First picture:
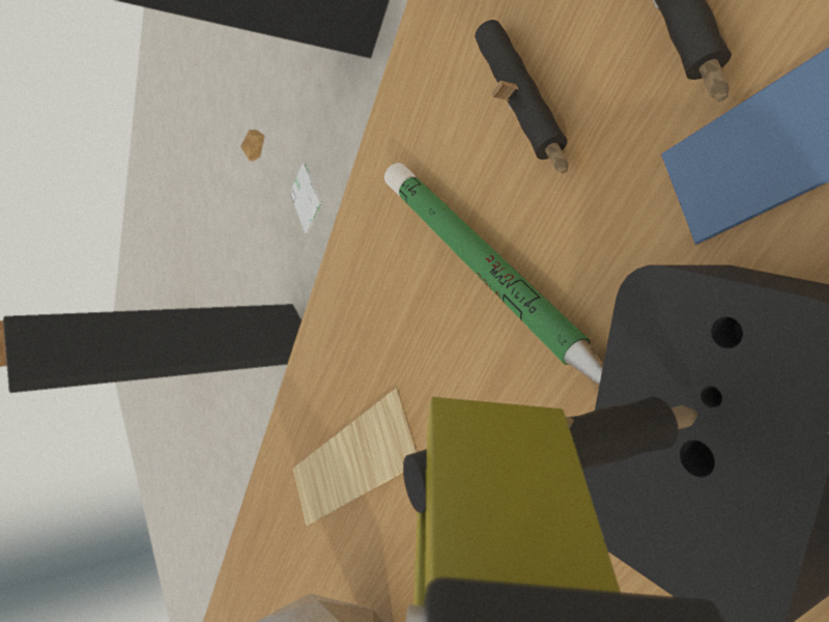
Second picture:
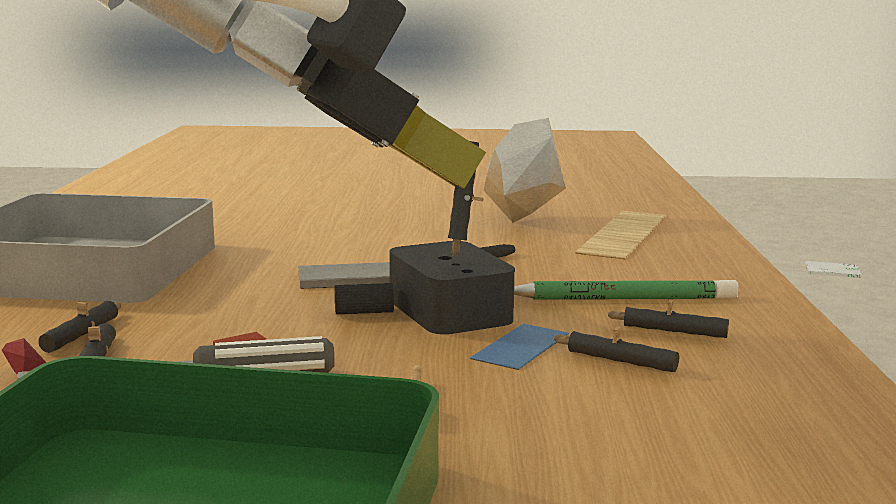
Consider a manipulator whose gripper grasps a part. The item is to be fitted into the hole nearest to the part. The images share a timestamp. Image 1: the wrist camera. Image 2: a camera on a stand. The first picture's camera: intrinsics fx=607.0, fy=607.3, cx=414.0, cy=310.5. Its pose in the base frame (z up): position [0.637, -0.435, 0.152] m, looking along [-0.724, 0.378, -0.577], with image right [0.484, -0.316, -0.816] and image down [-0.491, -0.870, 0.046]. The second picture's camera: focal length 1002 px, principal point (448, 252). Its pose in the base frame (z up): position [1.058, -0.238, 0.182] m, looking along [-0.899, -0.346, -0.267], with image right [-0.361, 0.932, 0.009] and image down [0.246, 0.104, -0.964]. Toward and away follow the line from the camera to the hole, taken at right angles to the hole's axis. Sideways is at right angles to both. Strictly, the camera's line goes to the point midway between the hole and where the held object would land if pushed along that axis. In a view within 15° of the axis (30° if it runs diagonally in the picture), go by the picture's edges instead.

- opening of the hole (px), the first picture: (711, 397)
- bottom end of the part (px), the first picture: (693, 413)
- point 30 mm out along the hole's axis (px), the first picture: (622, 418)
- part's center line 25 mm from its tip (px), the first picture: (595, 438)
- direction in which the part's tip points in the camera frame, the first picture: [0.92, -0.12, 0.38]
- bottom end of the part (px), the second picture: (454, 256)
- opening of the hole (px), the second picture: (455, 264)
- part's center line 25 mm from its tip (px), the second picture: (460, 210)
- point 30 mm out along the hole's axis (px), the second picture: (456, 210)
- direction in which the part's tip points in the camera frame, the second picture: [-0.13, 0.99, 0.06]
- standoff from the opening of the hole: 4 mm
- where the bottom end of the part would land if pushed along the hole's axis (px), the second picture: (454, 262)
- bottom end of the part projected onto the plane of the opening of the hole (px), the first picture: (702, 411)
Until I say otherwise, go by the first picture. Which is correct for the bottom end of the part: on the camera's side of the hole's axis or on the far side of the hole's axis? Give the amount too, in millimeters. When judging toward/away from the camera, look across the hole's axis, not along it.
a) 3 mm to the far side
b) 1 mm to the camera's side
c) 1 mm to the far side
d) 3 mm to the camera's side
a
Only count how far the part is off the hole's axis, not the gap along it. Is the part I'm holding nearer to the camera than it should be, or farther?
It's farther than it should be.
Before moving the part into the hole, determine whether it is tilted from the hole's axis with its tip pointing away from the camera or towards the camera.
towards
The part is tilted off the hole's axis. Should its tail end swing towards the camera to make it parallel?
yes
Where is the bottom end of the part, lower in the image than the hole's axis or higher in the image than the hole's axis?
lower
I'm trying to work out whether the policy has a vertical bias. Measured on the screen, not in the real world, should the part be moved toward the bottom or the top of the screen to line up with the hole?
Top
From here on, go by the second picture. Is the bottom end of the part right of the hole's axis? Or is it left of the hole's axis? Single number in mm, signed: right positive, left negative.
-1
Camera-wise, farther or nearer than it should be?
Farther
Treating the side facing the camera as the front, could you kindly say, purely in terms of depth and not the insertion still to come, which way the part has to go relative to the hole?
Toward the front
